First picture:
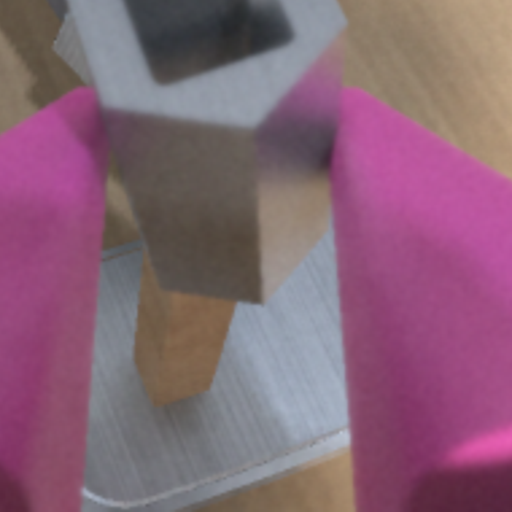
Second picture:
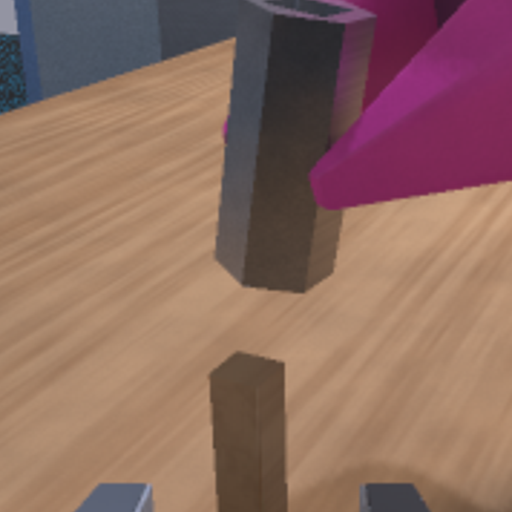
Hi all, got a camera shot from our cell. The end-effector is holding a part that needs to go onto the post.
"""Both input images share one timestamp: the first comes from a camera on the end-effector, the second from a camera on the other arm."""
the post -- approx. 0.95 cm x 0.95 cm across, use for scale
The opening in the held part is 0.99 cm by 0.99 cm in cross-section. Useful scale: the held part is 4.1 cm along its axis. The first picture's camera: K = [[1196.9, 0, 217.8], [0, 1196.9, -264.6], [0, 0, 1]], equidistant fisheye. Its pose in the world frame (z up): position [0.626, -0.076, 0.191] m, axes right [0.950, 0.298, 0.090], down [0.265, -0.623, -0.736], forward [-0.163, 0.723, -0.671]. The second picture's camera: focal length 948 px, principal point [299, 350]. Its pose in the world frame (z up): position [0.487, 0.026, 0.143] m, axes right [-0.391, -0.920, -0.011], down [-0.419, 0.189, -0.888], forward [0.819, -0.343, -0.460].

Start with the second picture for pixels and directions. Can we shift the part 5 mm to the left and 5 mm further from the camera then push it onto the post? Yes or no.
No. That move goes the wrong way. Tilt the part's top 8.1 degrees to the left and 3.6 degrees further from the camera, pivoting on its lower end. Roll it 2.3 degrees anticlockwise, as seen from its top. Shift the part 5 mm to the left and 5 mm nearer to the camera. Then guide it straight on.
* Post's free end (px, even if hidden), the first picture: [202, 217]
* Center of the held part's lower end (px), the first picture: [227, 217]
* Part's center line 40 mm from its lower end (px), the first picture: [203, 13]
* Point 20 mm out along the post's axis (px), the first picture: [218, 132]
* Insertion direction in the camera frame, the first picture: [-0.09, 0.74, 0.67]
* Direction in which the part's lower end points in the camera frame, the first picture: [0.05, 0.69, 0.73]
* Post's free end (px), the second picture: [247, 368]
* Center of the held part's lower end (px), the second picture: [273, 267]
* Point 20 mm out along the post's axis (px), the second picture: [242, 255]
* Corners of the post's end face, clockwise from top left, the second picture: [207, 374], [236, 350], [285, 362], [257, 387]
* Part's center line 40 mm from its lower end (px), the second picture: [307, 13]
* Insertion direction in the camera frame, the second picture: [0.01, 0.89, 0.46]
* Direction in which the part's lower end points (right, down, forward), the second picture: [-0.13, 0.85, 0.50]
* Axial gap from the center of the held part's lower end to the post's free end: 16 mm
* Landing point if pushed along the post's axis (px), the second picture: [276, 352]
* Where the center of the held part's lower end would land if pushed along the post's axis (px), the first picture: [213, 276]

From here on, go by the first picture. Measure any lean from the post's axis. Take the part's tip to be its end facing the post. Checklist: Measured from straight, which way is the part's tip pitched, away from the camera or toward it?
The tip is pitched 5.6° away from the camera.

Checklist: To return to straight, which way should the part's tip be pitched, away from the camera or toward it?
The tip should be pitched 5.6° toward the camera.
